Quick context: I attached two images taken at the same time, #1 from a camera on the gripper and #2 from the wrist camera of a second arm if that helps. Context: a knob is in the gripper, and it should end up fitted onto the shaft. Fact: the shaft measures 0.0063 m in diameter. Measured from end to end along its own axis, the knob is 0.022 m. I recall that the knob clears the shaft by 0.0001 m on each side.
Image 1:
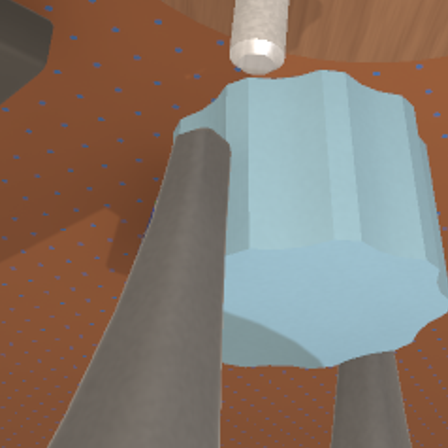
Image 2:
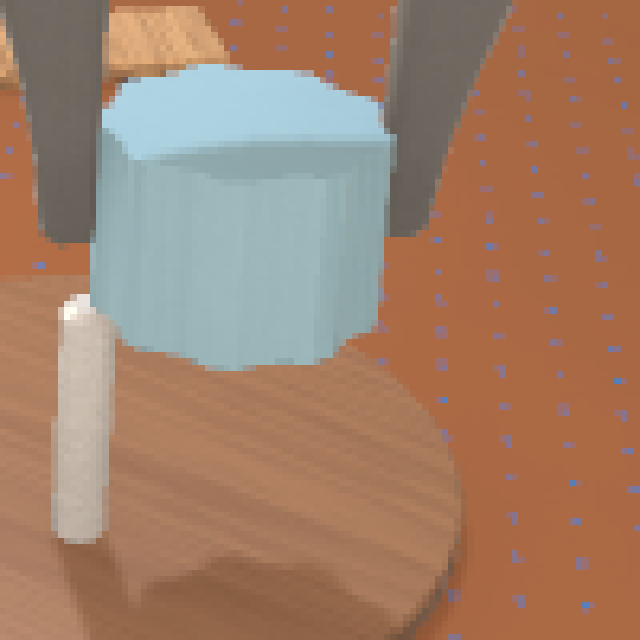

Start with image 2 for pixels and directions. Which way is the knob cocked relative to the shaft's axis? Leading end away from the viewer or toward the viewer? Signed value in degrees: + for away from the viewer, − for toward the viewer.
-6
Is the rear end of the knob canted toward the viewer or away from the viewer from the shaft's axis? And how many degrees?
away, 6 deg
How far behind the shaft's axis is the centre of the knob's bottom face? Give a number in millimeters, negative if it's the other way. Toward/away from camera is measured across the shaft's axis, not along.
-0.5
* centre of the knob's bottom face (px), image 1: (300, 149)
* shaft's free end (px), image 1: (256, 64)
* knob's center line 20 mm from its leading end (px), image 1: (307, 297)
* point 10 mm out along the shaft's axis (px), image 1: (249, 139)
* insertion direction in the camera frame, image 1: [-0.01, -0.80, 0.61]
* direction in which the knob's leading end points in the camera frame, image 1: [-0.10, -0.76, 0.64]
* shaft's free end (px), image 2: (89, 302)
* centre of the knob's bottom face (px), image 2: (233, 302)
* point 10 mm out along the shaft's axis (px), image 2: (93, 226)
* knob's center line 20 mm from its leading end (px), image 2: (244, 136)
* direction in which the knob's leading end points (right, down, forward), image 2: [-0.05, 0.86, 0.51]
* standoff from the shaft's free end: 1.8 mm
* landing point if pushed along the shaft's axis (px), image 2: (232, 315)
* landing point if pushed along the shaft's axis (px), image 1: (300, 137)
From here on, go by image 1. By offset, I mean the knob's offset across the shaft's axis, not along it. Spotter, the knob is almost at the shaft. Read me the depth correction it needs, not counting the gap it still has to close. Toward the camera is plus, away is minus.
+14.7 mm
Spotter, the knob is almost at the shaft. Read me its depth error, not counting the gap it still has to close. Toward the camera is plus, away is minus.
-14.7 mm
